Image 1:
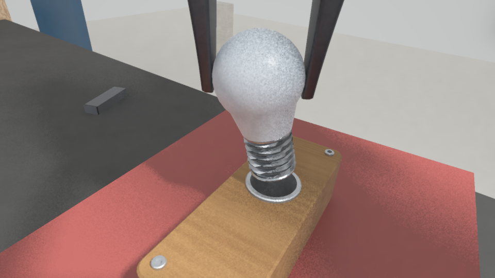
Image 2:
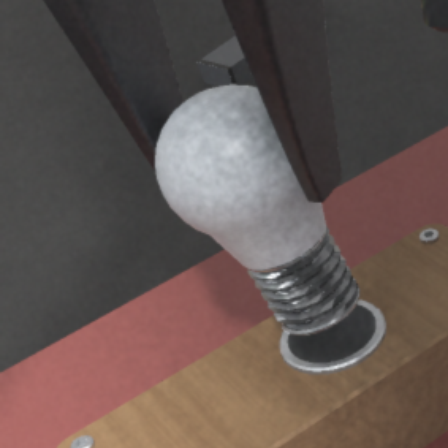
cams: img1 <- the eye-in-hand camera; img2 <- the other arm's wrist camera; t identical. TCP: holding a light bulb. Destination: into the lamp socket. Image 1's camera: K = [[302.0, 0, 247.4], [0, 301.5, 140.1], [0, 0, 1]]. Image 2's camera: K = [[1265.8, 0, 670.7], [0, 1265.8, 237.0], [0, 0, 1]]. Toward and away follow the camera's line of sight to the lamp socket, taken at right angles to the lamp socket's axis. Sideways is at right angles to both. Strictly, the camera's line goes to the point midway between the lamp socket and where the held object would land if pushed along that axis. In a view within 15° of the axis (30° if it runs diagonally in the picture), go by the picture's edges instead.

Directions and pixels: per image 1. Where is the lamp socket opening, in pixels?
(273, 180)
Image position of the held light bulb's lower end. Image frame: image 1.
(272, 168)
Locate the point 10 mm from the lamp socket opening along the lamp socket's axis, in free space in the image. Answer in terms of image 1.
(276, 159)
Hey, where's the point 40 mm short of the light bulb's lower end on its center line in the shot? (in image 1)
(256, 60)
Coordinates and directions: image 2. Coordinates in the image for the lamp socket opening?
(332, 332)
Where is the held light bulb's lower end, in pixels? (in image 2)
(322, 309)
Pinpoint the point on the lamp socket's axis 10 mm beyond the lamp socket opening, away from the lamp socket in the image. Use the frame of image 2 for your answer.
(319, 294)
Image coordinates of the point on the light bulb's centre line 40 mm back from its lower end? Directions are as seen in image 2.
(225, 139)
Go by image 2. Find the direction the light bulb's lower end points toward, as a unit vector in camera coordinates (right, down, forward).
[0.28, 0.79, 0.55]
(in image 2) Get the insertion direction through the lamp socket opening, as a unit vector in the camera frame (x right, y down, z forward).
[0.08, 0.78, 0.62]
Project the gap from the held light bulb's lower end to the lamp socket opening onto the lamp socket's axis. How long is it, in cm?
0.57 cm
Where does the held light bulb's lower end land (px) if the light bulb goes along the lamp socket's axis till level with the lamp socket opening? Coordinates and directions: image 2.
(329, 330)
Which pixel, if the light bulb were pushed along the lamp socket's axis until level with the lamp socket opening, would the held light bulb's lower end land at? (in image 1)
(271, 180)
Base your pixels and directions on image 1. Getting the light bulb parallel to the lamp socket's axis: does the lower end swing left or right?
left
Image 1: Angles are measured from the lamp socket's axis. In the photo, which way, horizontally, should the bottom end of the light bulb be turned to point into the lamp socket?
Left
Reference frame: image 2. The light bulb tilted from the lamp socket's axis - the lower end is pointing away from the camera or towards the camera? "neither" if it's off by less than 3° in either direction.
towards
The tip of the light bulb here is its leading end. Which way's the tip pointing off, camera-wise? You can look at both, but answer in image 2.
Toward the camera.
